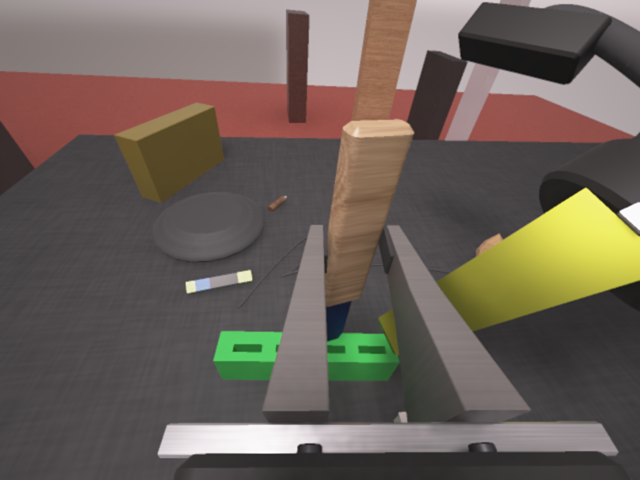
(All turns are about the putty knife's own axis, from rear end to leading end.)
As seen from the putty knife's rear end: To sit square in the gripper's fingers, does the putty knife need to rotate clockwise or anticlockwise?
clockwise
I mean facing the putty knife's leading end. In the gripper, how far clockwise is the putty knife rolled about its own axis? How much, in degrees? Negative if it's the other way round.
+19
